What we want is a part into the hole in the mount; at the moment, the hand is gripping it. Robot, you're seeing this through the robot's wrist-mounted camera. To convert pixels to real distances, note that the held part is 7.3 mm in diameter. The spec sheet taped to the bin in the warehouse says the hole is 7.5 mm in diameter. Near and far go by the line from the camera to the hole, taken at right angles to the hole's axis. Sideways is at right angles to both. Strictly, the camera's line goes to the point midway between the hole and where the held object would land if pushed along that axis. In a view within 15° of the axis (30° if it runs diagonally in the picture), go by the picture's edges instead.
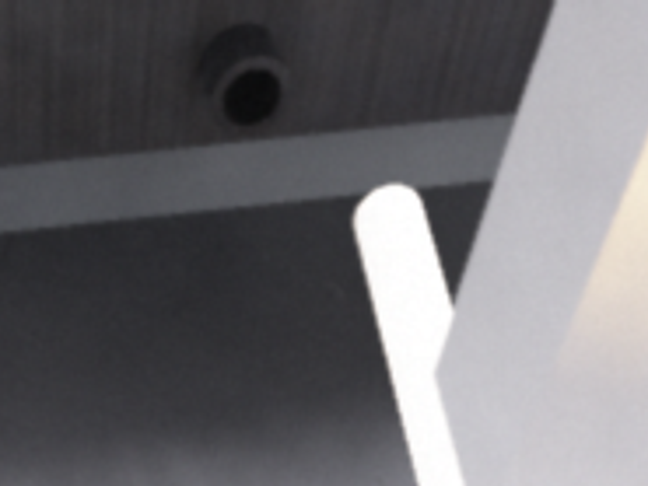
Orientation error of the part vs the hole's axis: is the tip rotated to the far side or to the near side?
Far side
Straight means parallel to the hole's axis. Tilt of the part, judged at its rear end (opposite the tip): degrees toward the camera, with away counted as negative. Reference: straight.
3°
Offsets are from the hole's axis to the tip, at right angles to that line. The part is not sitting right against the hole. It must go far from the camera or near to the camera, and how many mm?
Near to the camera, by 6 mm.
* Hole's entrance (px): [251, 97]
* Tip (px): [387, 215]
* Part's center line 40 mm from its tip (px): [452, 454]
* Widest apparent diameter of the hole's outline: 66 px
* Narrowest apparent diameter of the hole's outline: 52 px
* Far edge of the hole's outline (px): [262, 121]
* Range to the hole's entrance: 20.6 cm
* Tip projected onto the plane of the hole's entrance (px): [335, 99]
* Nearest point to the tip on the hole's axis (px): [297, 214]
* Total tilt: 6°
